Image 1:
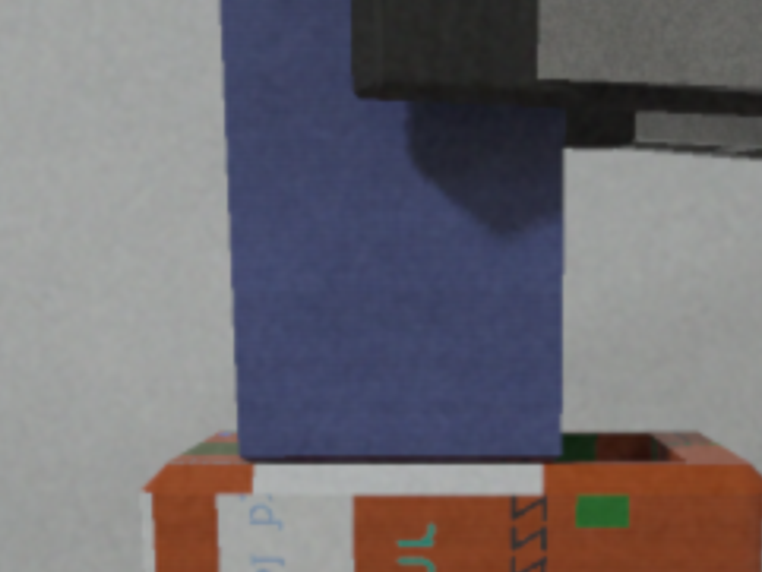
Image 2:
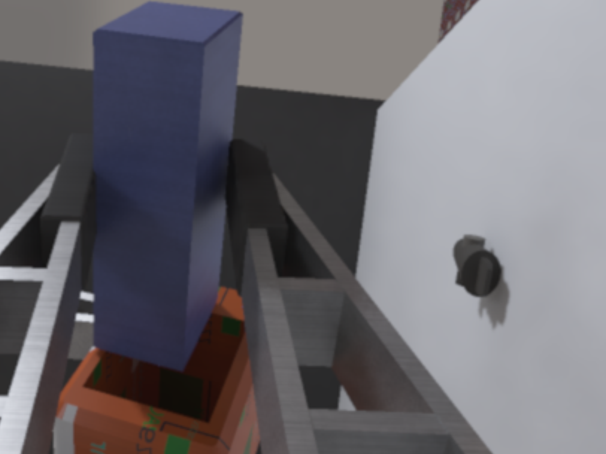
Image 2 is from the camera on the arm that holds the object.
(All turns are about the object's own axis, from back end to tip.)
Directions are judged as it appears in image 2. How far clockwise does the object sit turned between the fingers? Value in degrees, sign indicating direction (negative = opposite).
18

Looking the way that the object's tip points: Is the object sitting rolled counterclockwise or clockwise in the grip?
clockwise
